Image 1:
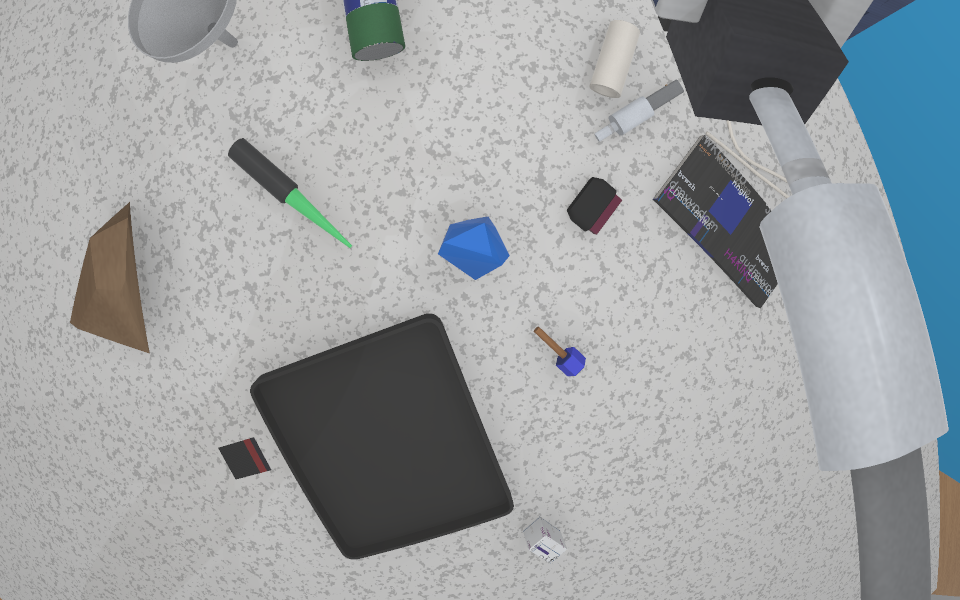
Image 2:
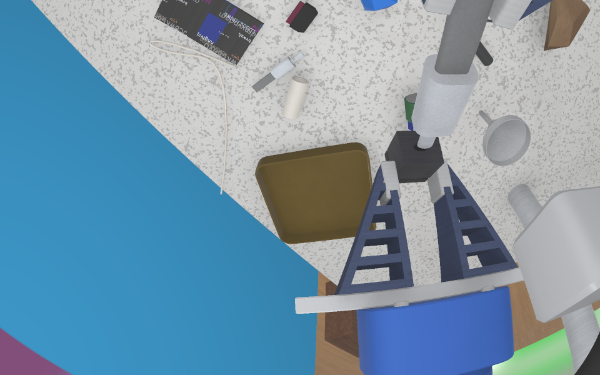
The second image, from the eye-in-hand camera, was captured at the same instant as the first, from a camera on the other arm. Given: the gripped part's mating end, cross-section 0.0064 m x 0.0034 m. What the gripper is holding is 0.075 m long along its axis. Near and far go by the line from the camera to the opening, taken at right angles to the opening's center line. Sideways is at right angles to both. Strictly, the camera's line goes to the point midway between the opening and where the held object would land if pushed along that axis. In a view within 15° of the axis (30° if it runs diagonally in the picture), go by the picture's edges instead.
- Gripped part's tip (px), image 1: [768, 95]
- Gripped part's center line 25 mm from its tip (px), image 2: [438, 107]
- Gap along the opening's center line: 2 mm
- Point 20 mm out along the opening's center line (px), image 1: [826, 222]

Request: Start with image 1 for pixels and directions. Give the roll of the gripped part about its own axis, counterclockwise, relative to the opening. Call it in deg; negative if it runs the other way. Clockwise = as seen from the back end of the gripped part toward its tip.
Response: -1

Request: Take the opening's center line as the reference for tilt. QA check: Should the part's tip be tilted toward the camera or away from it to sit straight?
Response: The tip should be tilted 8° away from the camera.

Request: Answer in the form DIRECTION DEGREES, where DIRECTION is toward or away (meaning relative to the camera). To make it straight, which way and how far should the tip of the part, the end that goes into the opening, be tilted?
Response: away 8
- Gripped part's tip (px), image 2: [424, 144]
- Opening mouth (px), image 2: [420, 146]

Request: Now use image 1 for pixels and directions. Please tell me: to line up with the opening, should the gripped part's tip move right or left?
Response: Right

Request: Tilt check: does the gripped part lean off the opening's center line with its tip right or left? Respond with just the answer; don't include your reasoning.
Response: Left
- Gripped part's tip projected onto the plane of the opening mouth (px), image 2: [423, 146]
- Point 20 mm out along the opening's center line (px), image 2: [439, 121]
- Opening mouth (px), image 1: [772, 87]
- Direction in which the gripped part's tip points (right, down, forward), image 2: [0.17, 0.36, 0.92]
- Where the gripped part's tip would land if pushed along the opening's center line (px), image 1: [764, 86]
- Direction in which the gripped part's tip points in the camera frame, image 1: [-0.13, -0.94, 0.31]
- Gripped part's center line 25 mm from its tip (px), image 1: [846, 282]

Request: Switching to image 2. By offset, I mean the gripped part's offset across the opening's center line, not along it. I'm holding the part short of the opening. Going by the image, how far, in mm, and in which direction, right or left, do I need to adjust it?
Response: 1 mm, left

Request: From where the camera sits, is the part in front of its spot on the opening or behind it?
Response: behind

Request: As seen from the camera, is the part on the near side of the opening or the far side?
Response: far
